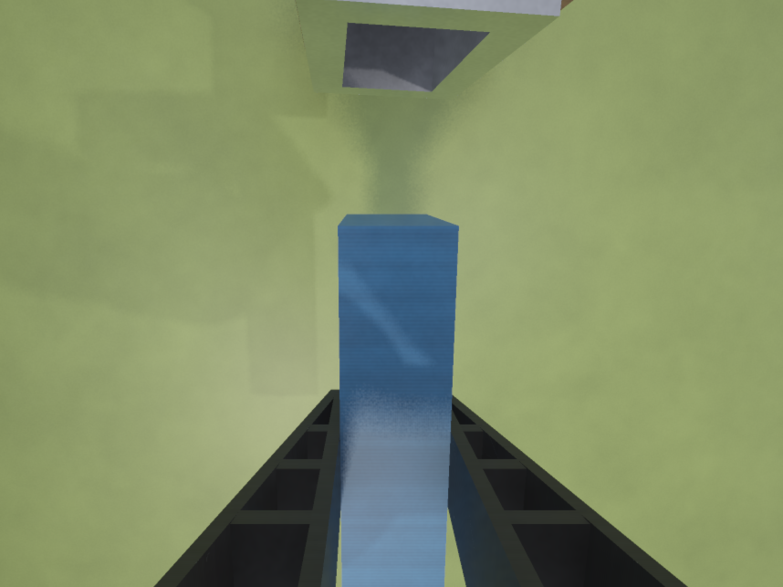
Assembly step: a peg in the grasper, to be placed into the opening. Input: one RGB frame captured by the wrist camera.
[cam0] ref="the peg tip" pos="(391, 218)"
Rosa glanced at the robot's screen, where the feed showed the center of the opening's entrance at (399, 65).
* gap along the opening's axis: 28.9 mm
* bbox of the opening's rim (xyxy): [342, 22, 490, 91]
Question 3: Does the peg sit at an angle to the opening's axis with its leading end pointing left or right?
left
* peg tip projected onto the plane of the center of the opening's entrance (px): (398, 73)
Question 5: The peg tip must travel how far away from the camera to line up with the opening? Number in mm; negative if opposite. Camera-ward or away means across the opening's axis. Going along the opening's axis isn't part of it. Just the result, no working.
-5.3
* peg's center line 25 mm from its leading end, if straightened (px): (385, 331)
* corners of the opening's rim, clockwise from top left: (347, 22), (490, 32), (431, 91), (342, 86)
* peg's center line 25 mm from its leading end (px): (390, 331)
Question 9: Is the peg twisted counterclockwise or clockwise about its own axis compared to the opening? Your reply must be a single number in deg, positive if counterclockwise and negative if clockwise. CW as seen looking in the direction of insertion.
4
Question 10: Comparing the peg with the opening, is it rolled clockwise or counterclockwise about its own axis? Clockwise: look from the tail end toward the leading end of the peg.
counterclockwise
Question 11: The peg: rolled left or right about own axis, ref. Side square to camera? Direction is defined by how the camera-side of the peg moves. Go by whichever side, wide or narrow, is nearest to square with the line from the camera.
right
